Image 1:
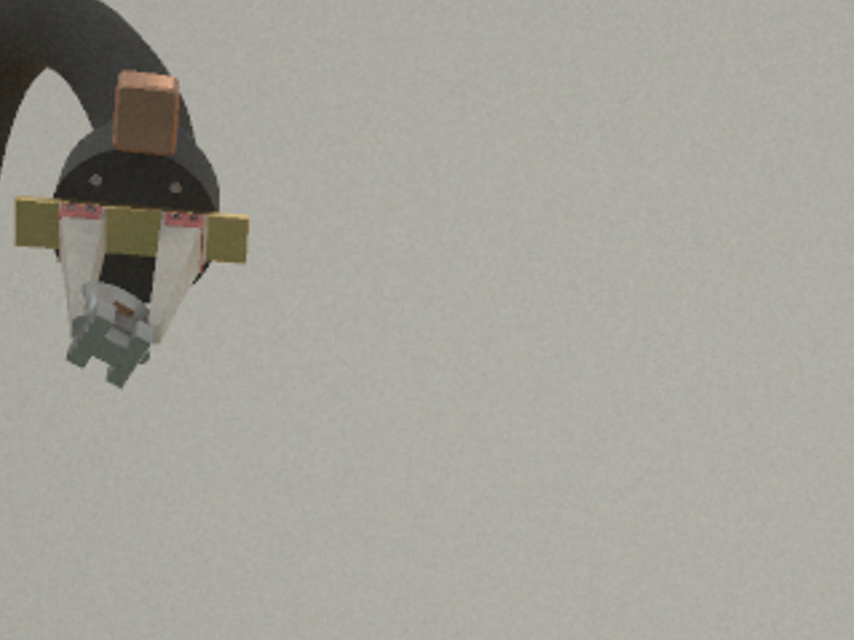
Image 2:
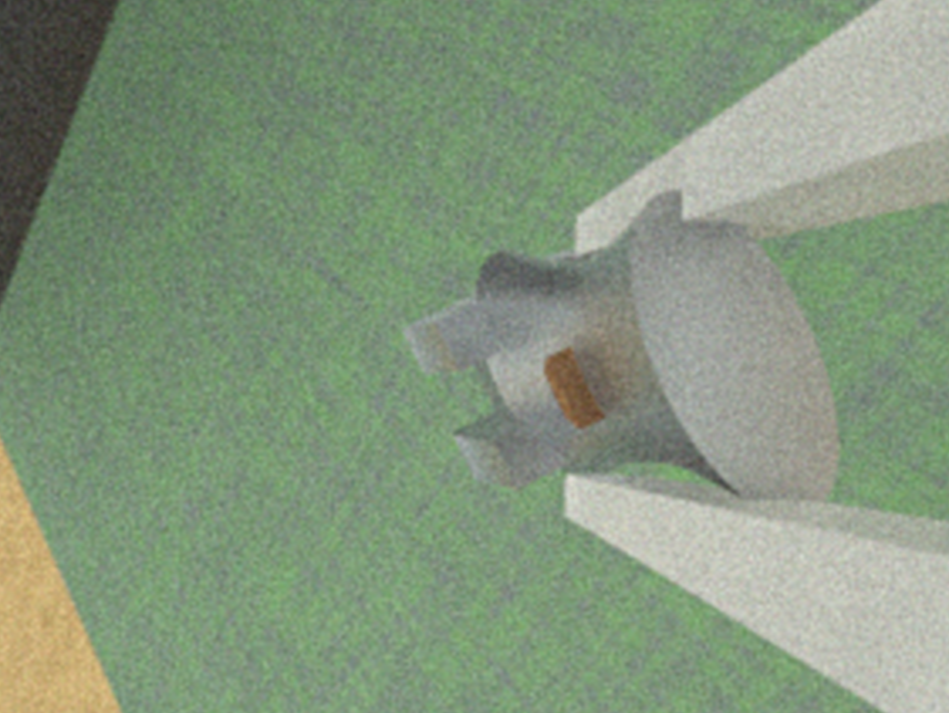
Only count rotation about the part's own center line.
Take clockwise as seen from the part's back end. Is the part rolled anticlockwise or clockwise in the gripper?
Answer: anticlockwise
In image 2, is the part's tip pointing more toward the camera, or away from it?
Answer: away
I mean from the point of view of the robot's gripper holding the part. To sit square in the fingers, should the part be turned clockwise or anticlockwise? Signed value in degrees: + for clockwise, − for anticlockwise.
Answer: 28
